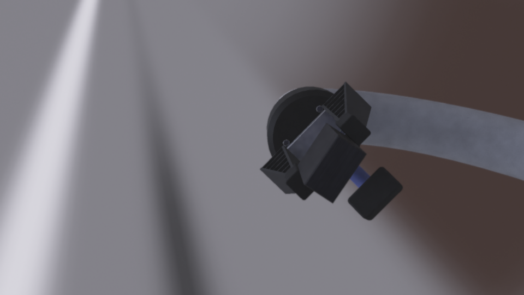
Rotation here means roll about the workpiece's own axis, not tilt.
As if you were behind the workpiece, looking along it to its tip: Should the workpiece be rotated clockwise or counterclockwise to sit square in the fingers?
counterclockwise
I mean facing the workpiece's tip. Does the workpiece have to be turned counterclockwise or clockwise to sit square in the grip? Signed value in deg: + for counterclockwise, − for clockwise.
-11
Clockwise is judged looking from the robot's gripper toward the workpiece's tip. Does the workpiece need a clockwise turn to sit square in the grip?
no
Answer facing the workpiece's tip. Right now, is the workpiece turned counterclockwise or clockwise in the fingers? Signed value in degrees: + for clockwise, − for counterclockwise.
-11
